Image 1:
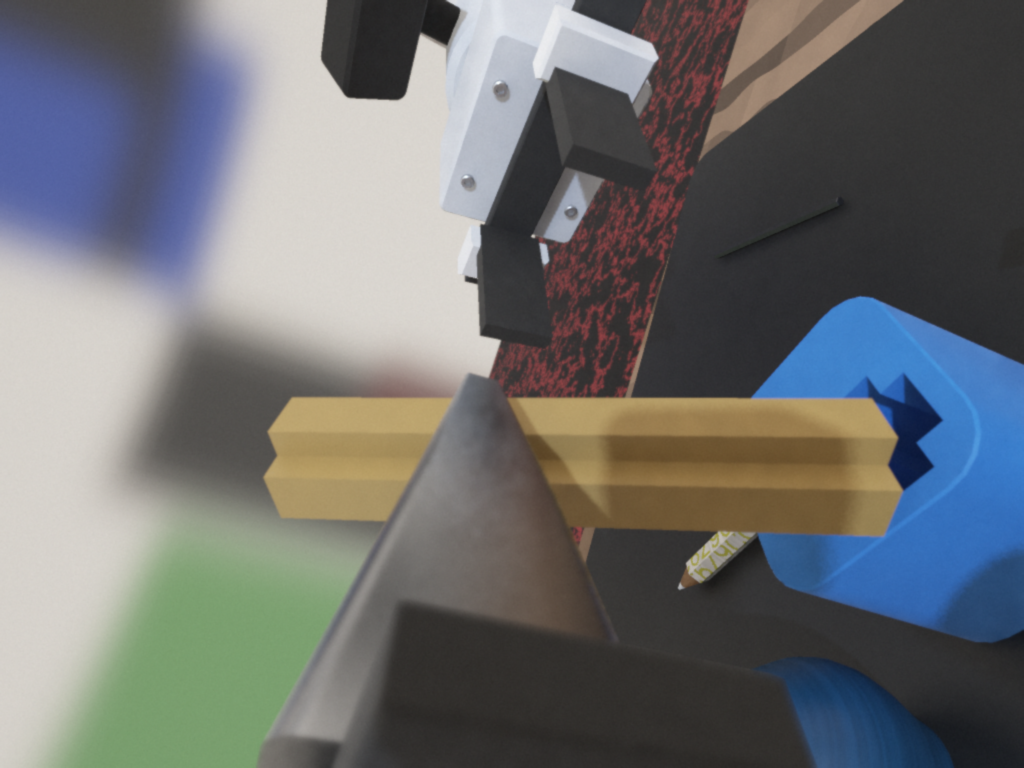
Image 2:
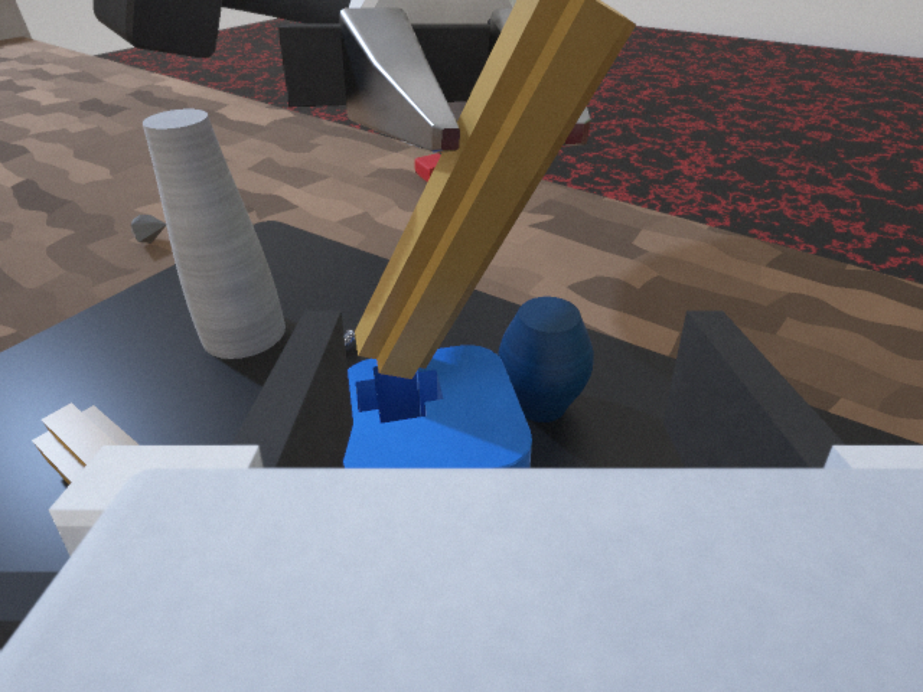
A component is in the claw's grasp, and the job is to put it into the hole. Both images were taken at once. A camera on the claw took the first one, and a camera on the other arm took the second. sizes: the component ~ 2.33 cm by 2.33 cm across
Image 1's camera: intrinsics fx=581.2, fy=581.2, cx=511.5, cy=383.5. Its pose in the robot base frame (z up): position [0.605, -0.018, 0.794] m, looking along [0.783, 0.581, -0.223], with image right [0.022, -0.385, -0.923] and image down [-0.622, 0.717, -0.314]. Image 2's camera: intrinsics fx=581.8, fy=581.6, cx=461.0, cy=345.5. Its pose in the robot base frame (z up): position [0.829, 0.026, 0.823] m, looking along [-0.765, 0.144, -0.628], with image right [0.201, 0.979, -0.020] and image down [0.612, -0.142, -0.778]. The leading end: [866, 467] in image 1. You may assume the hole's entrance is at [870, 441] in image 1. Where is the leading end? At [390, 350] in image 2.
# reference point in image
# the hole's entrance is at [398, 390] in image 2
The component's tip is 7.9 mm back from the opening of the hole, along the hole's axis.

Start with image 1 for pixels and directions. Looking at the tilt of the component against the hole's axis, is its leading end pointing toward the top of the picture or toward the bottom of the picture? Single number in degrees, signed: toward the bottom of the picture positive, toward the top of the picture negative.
-20.7
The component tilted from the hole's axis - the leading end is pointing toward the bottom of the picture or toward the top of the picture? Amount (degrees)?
Up, 20.7°
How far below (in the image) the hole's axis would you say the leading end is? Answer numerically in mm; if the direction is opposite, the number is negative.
4.9
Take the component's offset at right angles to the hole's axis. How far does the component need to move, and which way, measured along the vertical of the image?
4.9 mm toward the top
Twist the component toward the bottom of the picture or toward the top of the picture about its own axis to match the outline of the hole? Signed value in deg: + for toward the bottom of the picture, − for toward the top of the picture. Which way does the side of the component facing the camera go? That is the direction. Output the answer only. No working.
2.6
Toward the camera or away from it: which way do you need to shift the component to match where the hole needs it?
Away
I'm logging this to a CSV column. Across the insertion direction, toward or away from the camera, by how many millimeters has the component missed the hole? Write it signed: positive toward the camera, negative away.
9.6
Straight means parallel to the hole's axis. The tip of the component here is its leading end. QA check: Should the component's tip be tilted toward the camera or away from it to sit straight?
The tip should be tilted 19.2° away from the camera.
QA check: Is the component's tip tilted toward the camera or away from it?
The tip is tilted 19.2° toward the camera.
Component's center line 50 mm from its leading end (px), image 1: [593, 462]
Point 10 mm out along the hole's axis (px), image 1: [831, 426]
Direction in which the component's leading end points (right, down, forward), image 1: [0.99, 0.00, -0.14]
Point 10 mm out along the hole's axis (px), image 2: [395, 366]
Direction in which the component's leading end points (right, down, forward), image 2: [-0.45, 0.70, 0.55]
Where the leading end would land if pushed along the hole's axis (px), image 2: [392, 368]
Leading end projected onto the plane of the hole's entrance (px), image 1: [899, 478]
